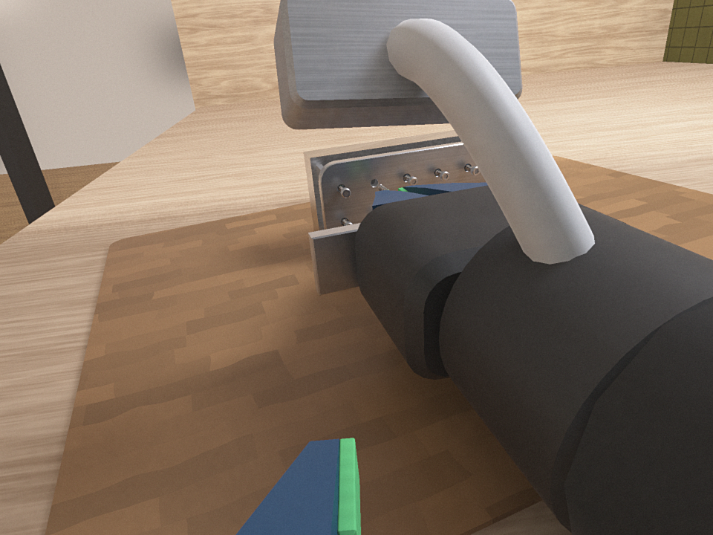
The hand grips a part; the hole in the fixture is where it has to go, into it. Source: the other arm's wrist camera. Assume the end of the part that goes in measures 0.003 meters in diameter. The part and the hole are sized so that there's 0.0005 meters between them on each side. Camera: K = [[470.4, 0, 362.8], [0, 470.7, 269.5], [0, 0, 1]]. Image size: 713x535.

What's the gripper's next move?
It's lined up and straight, so guide it straight in.

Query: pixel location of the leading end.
(380, 187)

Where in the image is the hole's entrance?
(374, 183)

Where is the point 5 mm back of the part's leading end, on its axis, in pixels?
(383, 189)

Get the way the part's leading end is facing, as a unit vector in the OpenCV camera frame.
[-0.30, -0.40, 0.87]

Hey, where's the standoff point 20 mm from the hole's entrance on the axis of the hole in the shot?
(388, 193)

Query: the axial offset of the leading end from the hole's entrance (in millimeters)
8.1

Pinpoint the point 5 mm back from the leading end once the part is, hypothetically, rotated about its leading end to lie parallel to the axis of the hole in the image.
(383, 189)

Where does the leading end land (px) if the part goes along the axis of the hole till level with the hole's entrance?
(375, 183)
